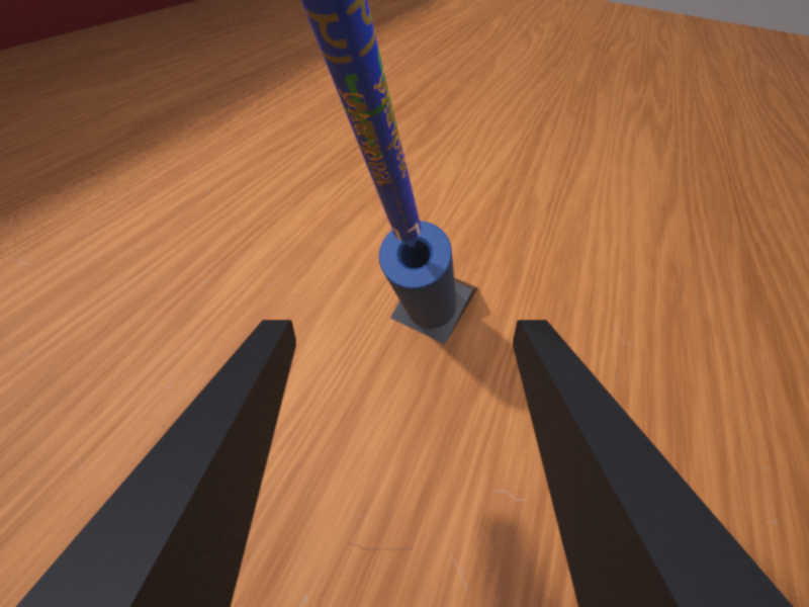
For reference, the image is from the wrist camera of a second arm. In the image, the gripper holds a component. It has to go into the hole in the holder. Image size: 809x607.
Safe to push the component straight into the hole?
Yes. It's lined up and straight, so push it straight in.
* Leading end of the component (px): [413, 248]
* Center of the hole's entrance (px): [414, 253]
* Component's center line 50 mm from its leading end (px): [382, 151]
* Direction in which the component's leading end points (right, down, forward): [0.16, 0.28, 0.95]
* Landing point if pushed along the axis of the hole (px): [414, 253]
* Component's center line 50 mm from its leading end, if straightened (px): [382, 152]
